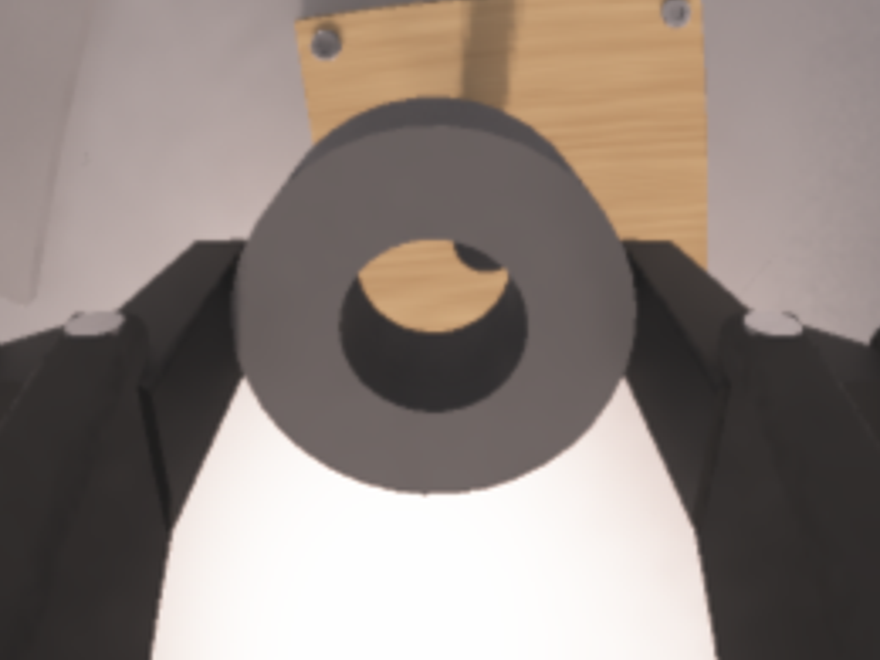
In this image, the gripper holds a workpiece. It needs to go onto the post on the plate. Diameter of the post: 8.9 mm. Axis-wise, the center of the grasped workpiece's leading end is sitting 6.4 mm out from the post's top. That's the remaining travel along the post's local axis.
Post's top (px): (487,240)
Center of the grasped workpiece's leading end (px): (433,261)
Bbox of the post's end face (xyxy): [452, 207, 521, 272]
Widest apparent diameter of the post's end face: 69 px
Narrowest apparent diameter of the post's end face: 65 px
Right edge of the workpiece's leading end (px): (597,255)
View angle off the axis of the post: 19°
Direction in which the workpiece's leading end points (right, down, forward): [0.00, -0.38, 0.92]
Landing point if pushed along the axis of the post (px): (434,244)
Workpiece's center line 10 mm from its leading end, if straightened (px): (431,293)
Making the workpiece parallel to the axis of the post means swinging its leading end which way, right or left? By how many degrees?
1° right
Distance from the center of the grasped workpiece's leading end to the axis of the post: 6.7 mm
